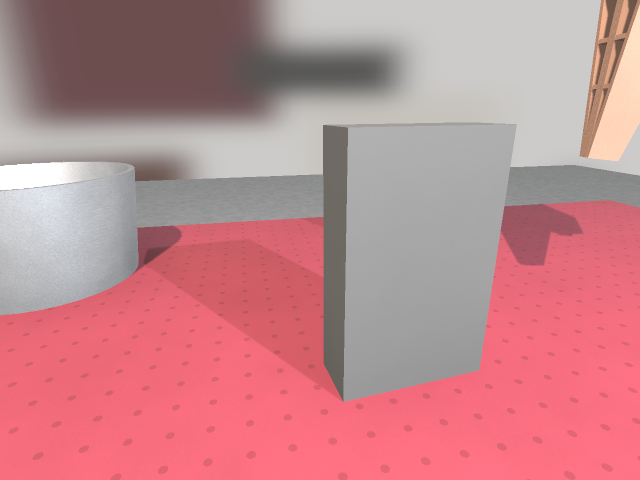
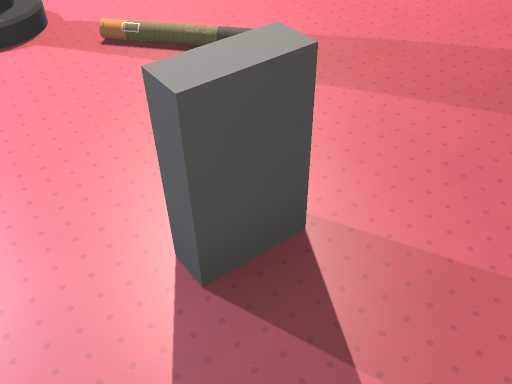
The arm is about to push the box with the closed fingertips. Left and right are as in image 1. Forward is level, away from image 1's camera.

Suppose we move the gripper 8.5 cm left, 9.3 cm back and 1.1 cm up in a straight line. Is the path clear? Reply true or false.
true
